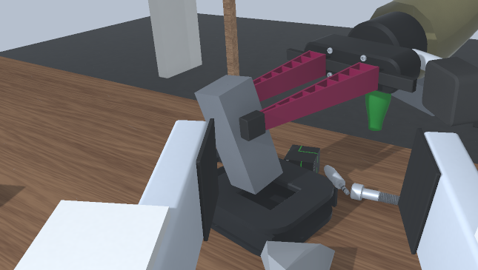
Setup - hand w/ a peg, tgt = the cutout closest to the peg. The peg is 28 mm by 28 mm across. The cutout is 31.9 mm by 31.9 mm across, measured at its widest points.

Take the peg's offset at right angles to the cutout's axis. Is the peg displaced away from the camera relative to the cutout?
Yes
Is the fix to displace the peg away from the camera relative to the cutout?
No
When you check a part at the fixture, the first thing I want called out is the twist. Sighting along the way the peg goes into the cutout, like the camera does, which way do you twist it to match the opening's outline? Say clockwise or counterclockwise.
counterclockwise
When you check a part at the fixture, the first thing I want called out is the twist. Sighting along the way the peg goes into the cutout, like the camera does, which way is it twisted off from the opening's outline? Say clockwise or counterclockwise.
clockwise
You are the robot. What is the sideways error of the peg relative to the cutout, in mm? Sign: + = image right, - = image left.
-8 mm
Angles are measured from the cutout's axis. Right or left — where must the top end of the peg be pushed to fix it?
It must be pushed to the right.
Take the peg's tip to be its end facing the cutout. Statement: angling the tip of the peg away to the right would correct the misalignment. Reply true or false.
false
